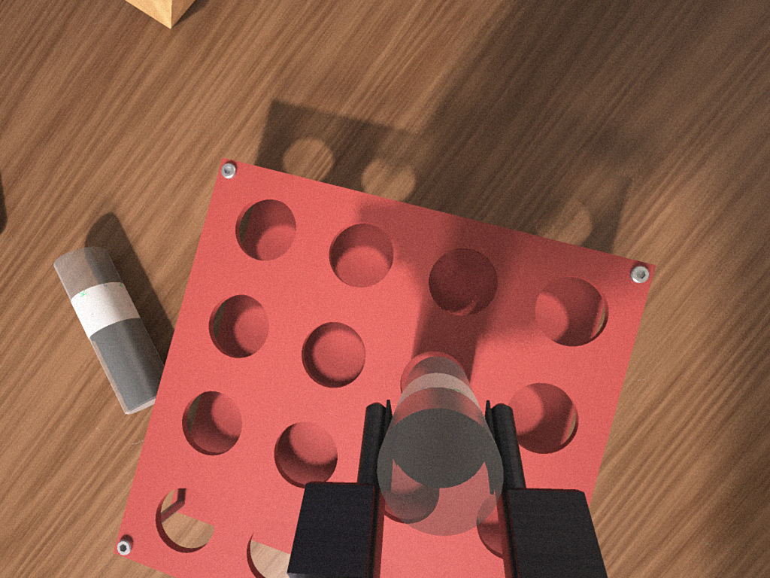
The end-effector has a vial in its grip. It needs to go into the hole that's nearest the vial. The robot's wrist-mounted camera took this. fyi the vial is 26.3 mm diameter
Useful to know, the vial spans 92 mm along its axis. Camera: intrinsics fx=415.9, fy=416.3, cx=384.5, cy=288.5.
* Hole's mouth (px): (434, 385)
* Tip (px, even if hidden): (437, 386)
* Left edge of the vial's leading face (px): (409, 386)
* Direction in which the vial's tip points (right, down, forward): [0.12, 0.04, 0.99]
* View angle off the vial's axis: 11 degrees

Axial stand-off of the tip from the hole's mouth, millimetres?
Unclear from nearly end-on: roughly 0 to 15 mm. A side view would settle it.
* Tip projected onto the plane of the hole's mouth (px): (437, 386)
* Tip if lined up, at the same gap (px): (434, 385)

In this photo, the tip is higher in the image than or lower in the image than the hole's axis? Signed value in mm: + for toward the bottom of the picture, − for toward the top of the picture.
0.4

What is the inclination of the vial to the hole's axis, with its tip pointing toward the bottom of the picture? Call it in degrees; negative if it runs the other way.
0

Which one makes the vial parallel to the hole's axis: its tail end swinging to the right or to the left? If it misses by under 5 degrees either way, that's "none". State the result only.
none
